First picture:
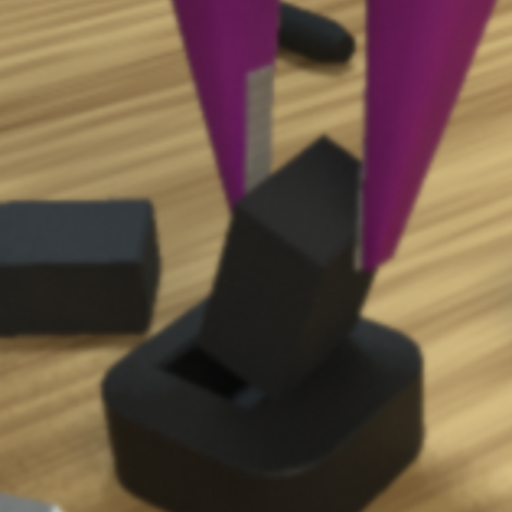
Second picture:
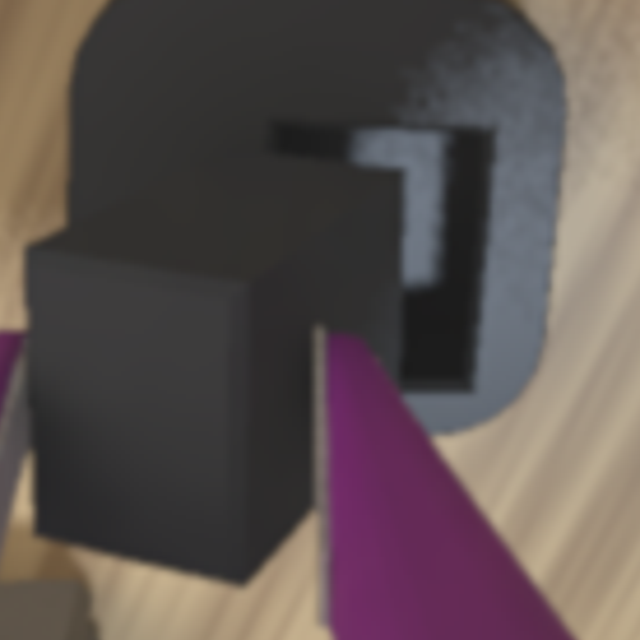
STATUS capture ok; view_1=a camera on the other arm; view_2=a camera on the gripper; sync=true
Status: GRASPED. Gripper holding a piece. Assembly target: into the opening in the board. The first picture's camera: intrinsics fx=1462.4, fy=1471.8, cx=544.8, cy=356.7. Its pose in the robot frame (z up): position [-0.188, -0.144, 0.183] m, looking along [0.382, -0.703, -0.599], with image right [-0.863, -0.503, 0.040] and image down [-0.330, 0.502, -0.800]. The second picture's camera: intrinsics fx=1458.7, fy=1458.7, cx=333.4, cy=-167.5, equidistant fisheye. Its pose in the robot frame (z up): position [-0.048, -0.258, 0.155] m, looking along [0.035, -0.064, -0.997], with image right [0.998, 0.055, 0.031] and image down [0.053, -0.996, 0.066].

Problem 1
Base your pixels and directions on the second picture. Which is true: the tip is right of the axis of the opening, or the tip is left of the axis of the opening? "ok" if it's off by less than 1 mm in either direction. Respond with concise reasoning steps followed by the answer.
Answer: Tip at (315, 278), opening at (373, 262)
Gap along the axis ≈ 3.7 mm
Pushed straight in, it lands at (314, 265)
Its miss has a component of 58.8 px left
Scale that way ≈ 10.21 px/mm
Offset = 58.8 / 10.21 = 5.8 mm
Answer: Left

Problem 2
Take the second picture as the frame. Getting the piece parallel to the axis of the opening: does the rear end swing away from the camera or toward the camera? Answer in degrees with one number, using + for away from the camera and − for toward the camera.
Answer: +6

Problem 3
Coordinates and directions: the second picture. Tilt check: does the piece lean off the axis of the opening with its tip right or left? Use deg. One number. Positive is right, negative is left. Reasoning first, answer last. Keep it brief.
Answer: Tip at (315, 278)
30 mm back along its center line: (179, 385)
If it were straight, that would be at (323, 418)
The difference has a component of 140.5 px left
At about 13.0 px/mm, that's 140.5 / 13.0 = 10.8 mm
Its rear end leans asin(10.8 / 30) = 21° that way, so its tip points right
Answer: +21

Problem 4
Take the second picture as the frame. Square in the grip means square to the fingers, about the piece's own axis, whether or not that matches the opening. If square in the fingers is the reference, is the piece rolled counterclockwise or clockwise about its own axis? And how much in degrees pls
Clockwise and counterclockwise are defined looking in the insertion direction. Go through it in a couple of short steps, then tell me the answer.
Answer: Across its tip, its midline runs from (313, 385) to (318, 166)
Square in the fingers, that would run from (315, 385) to (315, 166)
So it's rolled about 1° clockwise
Answer: Clockwise, 1 deg
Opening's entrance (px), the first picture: (251, 347)
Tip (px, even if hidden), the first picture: (276, 339)
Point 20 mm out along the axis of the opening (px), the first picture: (242, 255)
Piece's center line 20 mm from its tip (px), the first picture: (300, 268)
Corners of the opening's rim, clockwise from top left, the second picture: (276, 127), (487, 136), (465, 385), (264, 379)
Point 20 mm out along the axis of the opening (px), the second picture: (387, 343)
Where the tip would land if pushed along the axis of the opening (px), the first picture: (278, 356)
